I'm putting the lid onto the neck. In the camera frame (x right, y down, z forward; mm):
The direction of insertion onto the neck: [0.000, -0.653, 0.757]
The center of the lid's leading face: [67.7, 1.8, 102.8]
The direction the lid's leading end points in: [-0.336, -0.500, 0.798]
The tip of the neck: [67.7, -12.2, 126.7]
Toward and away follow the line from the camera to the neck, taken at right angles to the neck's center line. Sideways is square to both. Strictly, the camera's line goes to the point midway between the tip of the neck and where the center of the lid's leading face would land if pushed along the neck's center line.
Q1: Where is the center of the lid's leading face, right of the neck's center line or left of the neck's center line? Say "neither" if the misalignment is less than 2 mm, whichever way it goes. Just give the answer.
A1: right
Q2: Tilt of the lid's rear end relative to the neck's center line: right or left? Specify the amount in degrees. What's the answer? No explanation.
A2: right, 20°
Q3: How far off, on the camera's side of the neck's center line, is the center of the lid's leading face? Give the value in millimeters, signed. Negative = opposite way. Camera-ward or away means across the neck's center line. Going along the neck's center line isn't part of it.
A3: 3.7
